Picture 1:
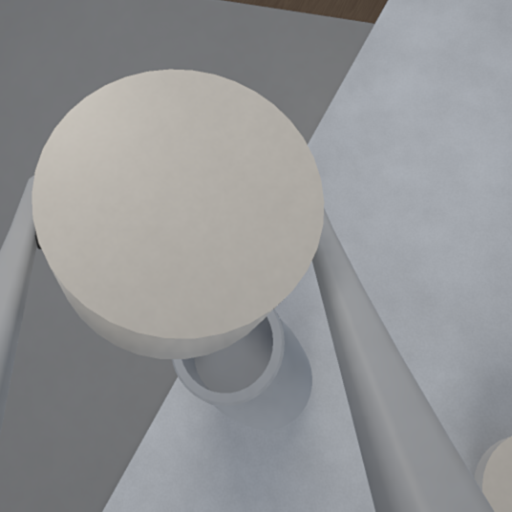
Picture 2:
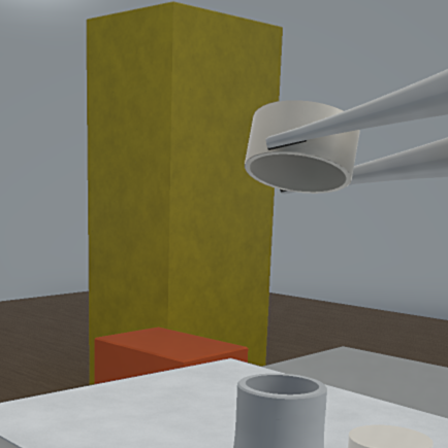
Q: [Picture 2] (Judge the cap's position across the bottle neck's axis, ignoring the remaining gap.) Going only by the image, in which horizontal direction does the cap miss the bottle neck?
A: Rightward
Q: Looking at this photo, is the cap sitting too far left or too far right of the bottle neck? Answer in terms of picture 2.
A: It's sitting too far right.
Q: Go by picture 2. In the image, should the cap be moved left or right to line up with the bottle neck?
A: Left
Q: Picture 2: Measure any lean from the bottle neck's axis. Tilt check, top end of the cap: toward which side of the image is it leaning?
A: Right
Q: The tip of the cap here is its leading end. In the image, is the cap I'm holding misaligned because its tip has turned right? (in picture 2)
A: No
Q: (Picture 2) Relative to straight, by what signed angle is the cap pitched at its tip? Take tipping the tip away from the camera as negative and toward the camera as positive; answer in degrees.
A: +21°
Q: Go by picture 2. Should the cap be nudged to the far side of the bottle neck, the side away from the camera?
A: No
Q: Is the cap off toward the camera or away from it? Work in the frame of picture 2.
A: away
